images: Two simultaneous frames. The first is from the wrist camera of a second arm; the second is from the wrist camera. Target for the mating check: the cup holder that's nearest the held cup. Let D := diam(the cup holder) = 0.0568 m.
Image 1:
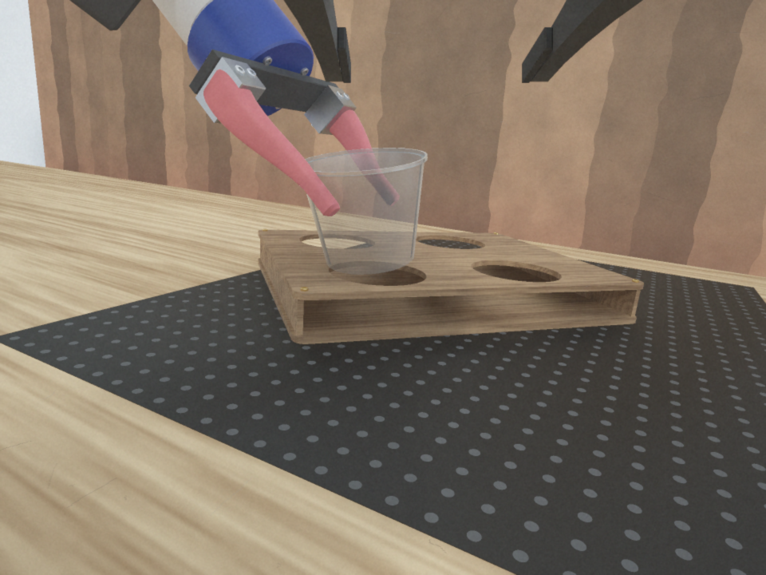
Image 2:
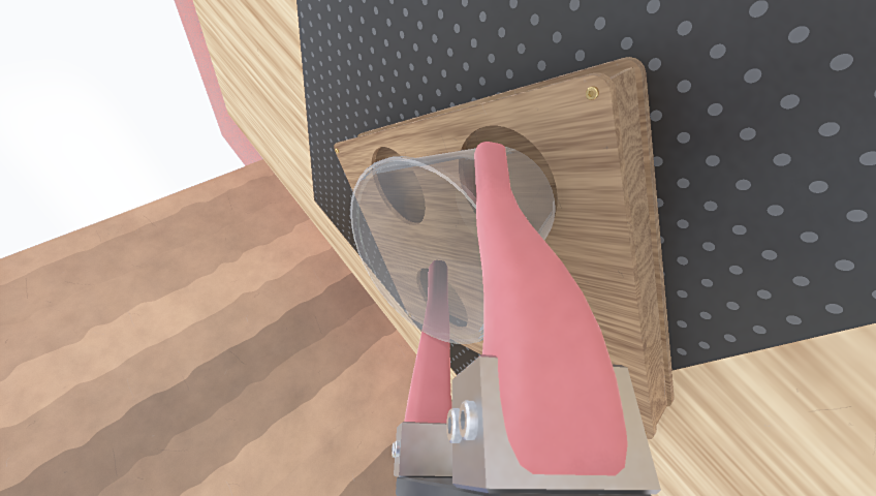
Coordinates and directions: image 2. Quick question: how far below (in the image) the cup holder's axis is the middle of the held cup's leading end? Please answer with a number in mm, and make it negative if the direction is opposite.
+5.5
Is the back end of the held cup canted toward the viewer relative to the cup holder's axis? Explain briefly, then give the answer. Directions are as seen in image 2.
If it were straight, the held cup would be seen about 48° from end-on
It's seen about 37° from end-on
Its back end leans 48 - 37 = 11° toward the viewer, so its leading end points away from the viewer
So: Yes
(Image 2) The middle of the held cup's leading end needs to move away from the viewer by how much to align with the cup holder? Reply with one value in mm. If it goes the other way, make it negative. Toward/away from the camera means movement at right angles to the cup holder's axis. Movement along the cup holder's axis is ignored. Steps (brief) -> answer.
Image 2: leading end at (500, 202), cup holder at (502, 186)
Image 1: leading end at (370, 257), cup holder at (377, 272)
Let g be the gap along the axis, d the offset away from image 2's camera, and s the offset downward in image 2
s ≈ 5.5 mm
In image 2 it looks 4.5 mm out along the axis: 0.73 g + 0.69 d - 0.02 s = 4.5
In image 1 it looks 8.2 mm out along the axis: 0.97 g + 0.17 d + 0.17 s = 8.2
Solving: g = 7.8 mm, d = -1.5 mm
So: +1.5
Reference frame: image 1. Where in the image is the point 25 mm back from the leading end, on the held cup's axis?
(366, 215)
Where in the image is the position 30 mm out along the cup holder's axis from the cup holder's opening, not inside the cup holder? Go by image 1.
(381, 220)
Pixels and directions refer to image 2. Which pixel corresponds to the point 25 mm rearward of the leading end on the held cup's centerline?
(469, 223)
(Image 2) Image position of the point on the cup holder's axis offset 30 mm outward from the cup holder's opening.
(458, 215)
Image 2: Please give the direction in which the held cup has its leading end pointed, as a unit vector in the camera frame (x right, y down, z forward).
[0.62, -0.42, 0.66]
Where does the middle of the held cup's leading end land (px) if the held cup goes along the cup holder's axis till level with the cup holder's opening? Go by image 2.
(510, 195)
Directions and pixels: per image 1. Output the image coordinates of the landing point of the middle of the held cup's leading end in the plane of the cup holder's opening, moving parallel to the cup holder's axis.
(369, 270)
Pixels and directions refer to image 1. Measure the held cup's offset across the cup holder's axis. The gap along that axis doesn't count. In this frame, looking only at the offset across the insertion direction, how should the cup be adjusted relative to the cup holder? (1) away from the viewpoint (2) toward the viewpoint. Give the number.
2
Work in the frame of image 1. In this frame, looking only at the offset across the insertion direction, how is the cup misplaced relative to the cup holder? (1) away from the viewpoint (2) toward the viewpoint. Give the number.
1
